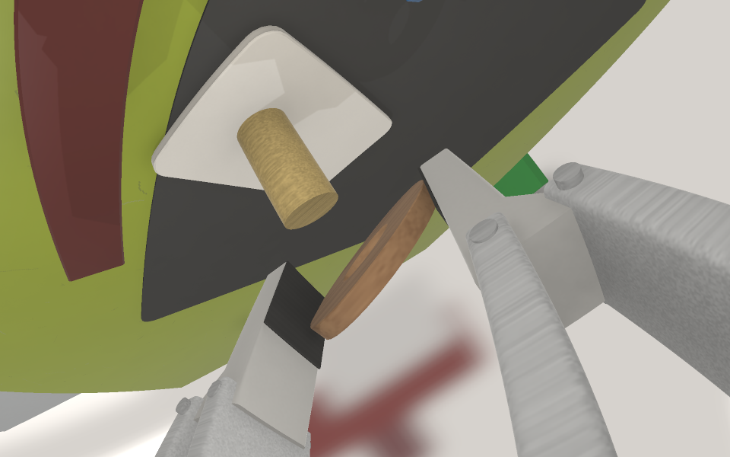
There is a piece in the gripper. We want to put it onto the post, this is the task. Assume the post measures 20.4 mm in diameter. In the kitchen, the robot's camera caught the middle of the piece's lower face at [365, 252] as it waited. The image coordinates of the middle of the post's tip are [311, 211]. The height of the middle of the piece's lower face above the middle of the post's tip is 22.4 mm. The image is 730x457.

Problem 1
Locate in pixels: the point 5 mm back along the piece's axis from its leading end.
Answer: [378, 262]
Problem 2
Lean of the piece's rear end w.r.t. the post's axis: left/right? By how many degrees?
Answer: 20° right
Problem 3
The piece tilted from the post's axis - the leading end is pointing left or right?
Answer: Left
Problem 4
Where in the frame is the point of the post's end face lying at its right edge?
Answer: [337, 195]
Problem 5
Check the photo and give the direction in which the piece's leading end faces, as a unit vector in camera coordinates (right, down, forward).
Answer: [-0.79, -0.61, -0.06]
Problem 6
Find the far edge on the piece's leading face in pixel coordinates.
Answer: [355, 253]
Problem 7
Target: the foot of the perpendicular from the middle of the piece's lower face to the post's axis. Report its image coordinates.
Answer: [347, 269]
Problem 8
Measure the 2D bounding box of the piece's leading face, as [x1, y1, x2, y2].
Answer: [310, 179, 423, 328]
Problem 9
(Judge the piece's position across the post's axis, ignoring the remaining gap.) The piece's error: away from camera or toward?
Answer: Toward the camera.
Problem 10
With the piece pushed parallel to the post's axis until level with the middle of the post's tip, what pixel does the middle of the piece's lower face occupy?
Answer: [325, 191]
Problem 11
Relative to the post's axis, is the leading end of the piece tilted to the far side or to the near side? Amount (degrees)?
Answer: 15° to the near side
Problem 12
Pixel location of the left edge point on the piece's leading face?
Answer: [310, 324]
